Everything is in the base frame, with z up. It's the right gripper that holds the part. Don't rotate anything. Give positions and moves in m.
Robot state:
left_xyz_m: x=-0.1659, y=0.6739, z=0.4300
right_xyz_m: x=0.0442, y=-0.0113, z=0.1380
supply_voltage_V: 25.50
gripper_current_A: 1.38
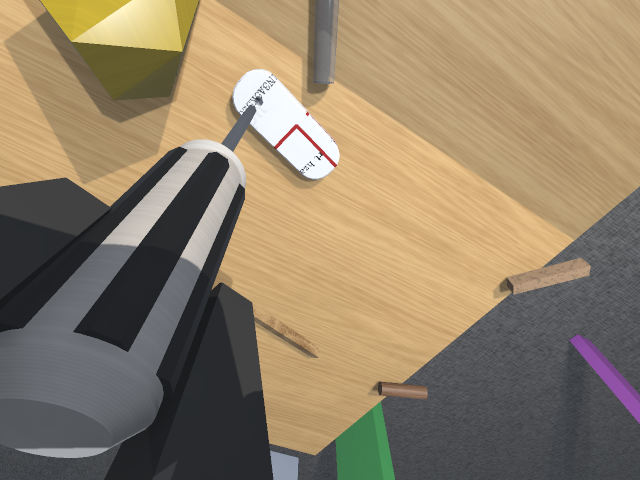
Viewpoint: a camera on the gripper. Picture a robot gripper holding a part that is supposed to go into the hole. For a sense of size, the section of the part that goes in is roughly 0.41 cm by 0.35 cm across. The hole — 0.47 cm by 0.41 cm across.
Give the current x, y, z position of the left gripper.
x=-0.1659, y=0.6739, z=0.4300
